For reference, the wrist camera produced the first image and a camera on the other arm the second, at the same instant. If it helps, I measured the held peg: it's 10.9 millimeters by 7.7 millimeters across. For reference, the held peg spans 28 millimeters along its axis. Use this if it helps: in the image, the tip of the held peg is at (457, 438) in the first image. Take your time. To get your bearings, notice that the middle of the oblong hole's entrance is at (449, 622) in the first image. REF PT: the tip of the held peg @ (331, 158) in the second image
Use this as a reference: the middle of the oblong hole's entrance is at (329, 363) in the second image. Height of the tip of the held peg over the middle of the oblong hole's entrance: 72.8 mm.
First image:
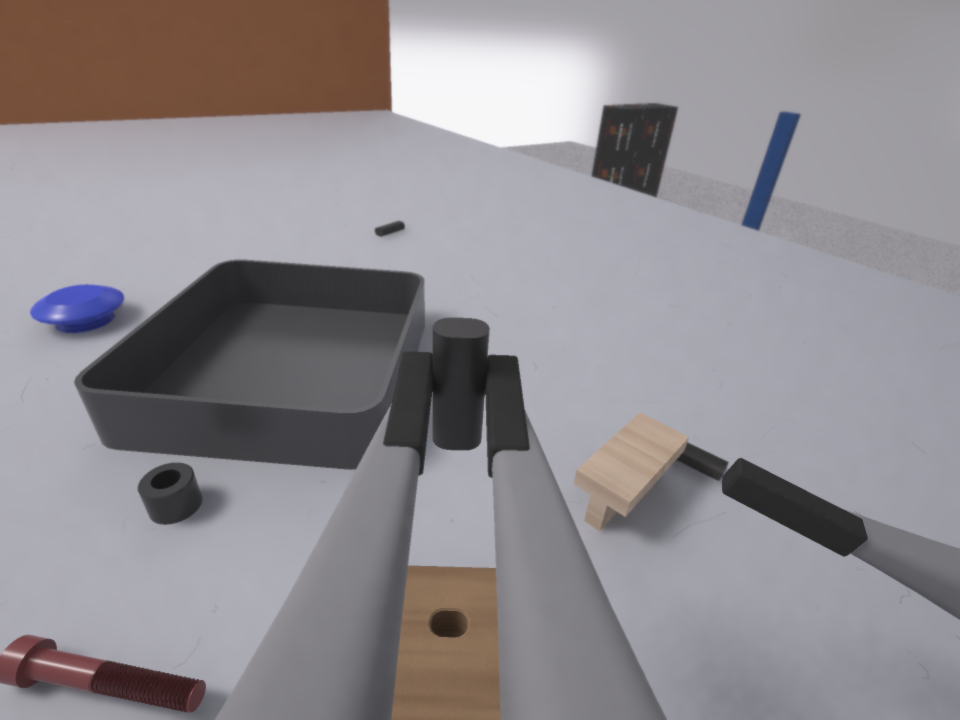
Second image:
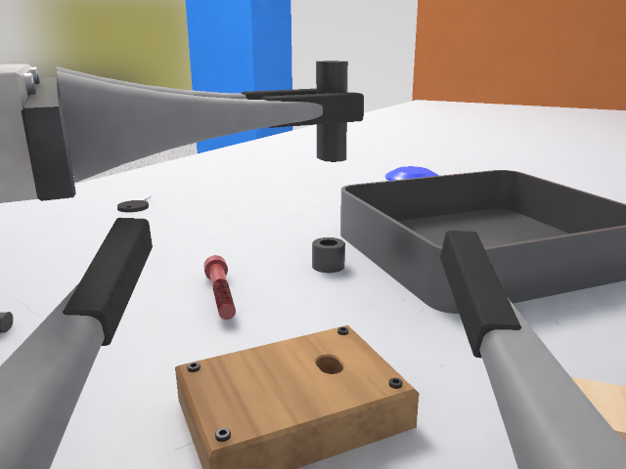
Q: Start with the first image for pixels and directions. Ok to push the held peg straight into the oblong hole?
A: Yes. It's lined up and straight, so guide it straight in.
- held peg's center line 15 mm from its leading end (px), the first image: (459, 383)
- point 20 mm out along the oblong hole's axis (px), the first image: (451, 582)
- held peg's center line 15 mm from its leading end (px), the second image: (331, 108)
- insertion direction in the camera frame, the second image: [0.00, 0.94, 0.34]
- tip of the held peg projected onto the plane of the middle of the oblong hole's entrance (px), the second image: (329, 363)
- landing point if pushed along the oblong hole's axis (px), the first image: (449, 622)
